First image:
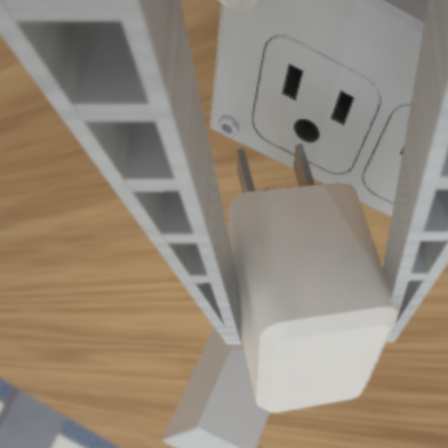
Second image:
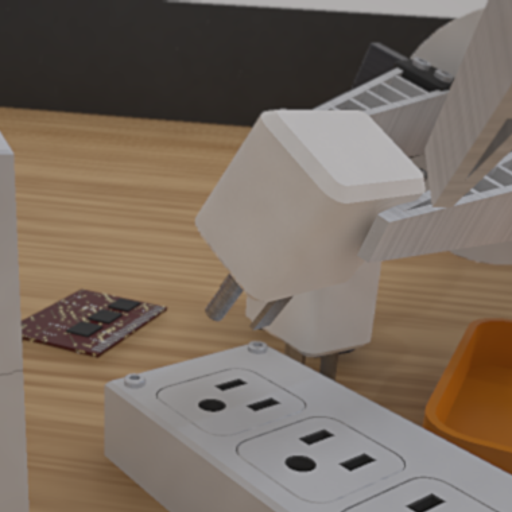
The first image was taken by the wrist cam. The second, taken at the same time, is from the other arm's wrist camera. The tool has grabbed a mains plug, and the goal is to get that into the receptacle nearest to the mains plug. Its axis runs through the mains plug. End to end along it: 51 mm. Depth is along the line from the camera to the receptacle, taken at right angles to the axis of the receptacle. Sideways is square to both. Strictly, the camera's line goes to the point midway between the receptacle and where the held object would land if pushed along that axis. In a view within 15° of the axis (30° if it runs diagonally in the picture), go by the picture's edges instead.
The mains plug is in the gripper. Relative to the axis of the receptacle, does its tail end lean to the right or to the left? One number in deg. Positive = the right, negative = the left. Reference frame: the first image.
30

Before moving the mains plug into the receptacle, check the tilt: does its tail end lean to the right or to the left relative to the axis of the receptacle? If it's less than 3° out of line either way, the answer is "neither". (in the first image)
right

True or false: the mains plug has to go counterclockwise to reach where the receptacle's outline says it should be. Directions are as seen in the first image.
False.

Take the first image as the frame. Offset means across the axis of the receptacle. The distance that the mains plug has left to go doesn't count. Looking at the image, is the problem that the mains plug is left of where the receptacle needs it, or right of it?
It's left of it.

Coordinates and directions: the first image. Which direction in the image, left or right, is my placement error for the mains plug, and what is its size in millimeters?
Left, 3.1 mm

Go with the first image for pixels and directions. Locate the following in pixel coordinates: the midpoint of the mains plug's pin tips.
(268, 175)

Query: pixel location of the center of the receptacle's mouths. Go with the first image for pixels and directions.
(312, 112)

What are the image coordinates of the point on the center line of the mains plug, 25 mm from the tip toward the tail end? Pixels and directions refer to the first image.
(293, 265)

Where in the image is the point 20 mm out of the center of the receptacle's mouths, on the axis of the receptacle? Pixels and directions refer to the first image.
(284, 174)

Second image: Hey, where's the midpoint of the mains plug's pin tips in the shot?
(229, 310)

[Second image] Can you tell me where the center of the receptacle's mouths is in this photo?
(230, 399)

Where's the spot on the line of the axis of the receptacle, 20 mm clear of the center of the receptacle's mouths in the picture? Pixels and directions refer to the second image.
(236, 324)

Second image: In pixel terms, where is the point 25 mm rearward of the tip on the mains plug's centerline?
(284, 237)

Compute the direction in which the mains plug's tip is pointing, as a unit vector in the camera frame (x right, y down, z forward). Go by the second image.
[-0.47, 0.62, 0.63]

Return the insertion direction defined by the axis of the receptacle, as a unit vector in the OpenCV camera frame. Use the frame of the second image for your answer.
[-0.05, 0.92, 0.39]

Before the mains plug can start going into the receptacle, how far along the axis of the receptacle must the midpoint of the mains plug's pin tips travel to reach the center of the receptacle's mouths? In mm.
22.4 mm

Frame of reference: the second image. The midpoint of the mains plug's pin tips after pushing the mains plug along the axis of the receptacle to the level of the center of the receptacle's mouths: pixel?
(224, 394)

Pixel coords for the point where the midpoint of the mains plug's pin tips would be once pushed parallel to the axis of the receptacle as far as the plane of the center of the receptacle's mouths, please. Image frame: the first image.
(300, 105)

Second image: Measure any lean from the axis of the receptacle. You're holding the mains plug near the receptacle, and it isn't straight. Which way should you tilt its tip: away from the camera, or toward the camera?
toward

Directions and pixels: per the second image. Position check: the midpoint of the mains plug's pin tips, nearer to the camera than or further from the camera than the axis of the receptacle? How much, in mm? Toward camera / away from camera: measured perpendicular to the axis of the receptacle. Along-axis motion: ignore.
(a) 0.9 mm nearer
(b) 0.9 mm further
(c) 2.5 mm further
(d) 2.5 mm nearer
c

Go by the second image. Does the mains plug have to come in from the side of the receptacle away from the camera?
Yes
